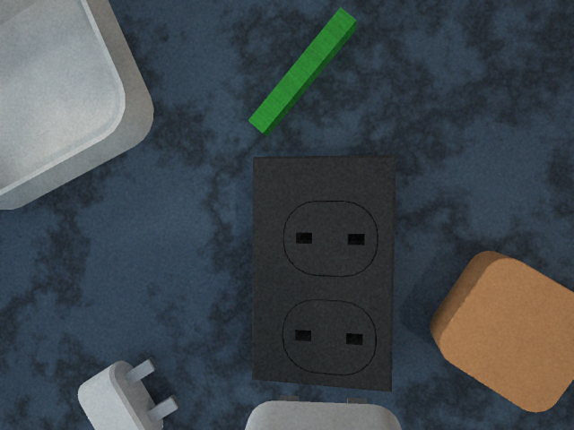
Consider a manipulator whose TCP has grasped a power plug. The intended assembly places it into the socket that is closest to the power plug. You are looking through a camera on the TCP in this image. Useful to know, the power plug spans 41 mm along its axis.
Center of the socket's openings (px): (328, 337)
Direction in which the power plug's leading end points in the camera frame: [0.09, -0.03, 1.00]
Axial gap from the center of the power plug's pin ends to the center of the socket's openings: 40.2 mm
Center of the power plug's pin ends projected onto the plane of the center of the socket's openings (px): (331, 355)
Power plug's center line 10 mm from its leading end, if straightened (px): (320, 418)
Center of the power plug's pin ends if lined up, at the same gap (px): (318, 378)

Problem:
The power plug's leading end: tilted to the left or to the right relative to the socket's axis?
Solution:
Left

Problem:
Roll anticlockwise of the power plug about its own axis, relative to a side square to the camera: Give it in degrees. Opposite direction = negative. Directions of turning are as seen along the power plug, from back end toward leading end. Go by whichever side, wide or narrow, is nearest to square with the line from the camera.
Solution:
0

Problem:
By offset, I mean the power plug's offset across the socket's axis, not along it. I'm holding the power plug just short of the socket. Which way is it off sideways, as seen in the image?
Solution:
Right.

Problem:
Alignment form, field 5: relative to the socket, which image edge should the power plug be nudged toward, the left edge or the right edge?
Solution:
Left edge

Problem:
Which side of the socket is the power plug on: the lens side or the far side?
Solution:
the far side

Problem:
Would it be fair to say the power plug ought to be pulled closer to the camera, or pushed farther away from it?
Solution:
pulled
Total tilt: 5°
